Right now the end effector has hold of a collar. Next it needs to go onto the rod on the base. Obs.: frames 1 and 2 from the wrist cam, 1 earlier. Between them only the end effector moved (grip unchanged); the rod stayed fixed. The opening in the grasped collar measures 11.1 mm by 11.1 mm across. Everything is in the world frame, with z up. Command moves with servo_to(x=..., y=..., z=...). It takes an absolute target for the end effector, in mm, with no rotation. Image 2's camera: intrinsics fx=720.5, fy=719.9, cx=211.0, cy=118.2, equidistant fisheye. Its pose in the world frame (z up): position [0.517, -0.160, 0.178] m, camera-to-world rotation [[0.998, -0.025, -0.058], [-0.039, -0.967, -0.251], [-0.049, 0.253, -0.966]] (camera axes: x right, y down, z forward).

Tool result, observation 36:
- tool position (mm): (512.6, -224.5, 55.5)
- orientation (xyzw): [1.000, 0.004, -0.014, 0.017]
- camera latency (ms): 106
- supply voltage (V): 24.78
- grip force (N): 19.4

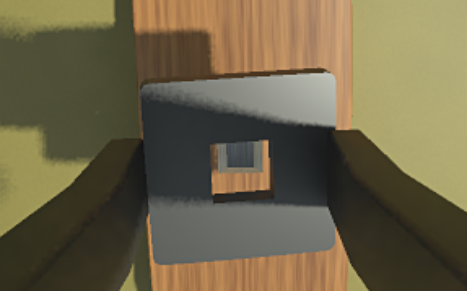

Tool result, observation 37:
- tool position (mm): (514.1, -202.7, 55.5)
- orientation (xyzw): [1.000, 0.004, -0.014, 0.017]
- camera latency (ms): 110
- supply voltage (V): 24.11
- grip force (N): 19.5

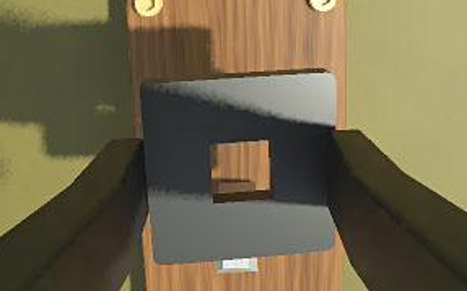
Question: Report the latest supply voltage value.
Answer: 24.11 V

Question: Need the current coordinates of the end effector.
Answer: (514.1, -202.7, 55.5)
